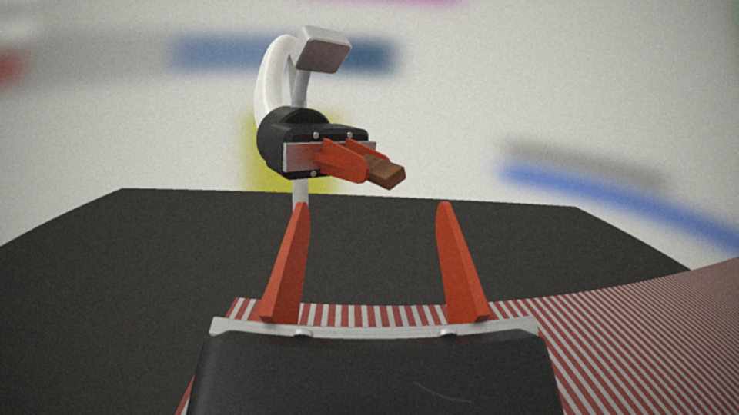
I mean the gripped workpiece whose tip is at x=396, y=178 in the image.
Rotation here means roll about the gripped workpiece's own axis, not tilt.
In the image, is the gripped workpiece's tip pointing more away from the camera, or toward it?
toward
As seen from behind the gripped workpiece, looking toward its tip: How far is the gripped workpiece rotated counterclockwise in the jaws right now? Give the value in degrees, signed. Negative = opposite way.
-27
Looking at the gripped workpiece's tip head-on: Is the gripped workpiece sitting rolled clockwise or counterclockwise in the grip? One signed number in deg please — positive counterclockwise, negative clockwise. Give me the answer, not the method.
27
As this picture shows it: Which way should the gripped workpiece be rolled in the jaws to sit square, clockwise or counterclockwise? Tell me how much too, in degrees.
clockwise, 27 degrees
